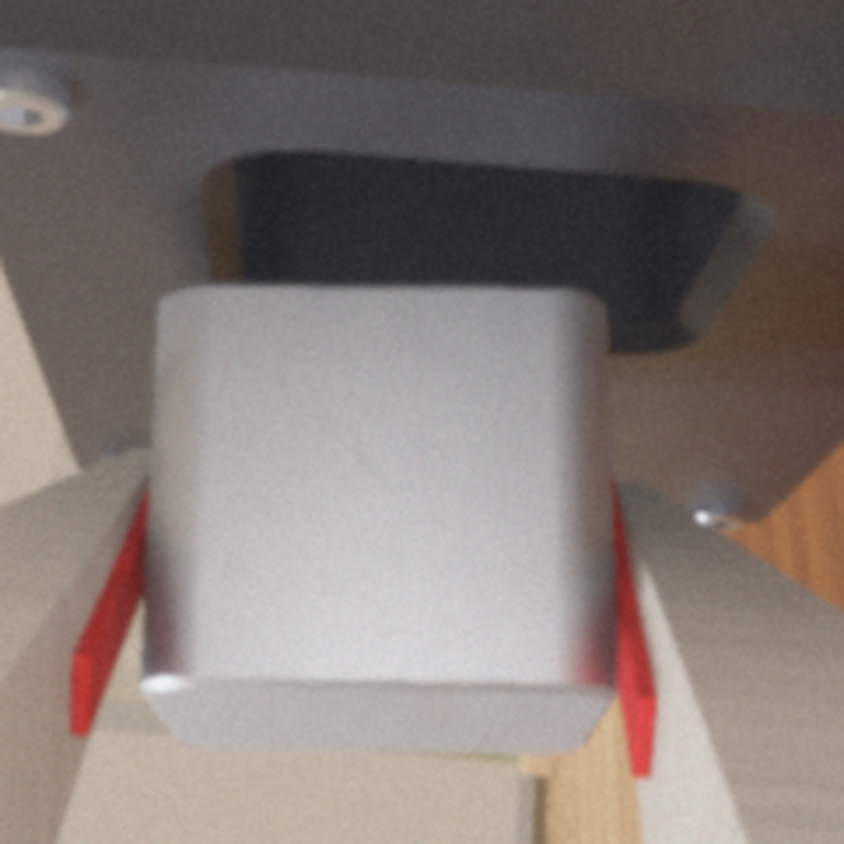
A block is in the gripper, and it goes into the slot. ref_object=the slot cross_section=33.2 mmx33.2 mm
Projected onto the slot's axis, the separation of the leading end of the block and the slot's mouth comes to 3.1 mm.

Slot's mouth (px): (472, 265)
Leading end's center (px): (382, 351)
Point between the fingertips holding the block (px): (386, 490)
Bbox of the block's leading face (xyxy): [161, 281, 603, 410]
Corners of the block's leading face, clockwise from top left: (161, 281), (603, 285), (567, 410), (199, 406)
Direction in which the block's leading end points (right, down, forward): [0.02, -0.93, 0.36]
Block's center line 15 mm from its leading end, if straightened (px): (368, 549)
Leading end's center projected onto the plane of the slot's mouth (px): (385, 312)
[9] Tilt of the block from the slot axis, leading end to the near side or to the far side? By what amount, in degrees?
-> 0.8° to the far side
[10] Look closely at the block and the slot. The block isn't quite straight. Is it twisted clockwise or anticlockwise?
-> anticlockwise
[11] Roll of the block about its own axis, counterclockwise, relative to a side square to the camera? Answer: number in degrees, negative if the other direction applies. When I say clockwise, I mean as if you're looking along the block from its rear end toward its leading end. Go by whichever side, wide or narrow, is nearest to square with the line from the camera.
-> 0.4
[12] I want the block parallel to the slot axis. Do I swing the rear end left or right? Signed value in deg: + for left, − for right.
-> 3.2
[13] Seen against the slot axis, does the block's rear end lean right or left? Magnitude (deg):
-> 3.2° right
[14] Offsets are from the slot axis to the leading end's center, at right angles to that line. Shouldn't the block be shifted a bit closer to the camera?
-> Yes
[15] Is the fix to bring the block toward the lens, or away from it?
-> Toward the lens, 11.7 mm.
